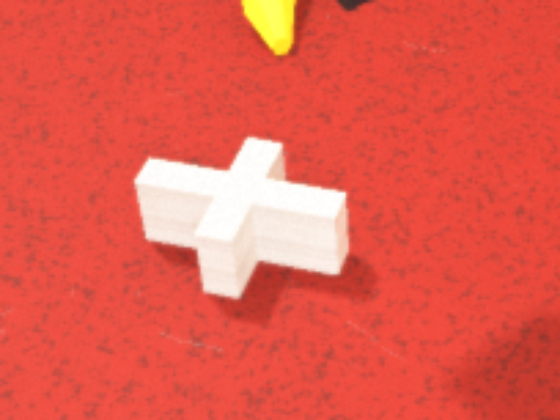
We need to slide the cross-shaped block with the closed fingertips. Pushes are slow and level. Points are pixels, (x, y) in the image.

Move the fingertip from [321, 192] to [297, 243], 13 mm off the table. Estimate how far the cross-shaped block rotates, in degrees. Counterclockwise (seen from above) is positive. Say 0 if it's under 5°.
-32

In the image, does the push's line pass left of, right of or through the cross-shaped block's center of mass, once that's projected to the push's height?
Right of it

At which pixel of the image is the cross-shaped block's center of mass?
[243, 216]

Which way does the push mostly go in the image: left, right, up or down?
down
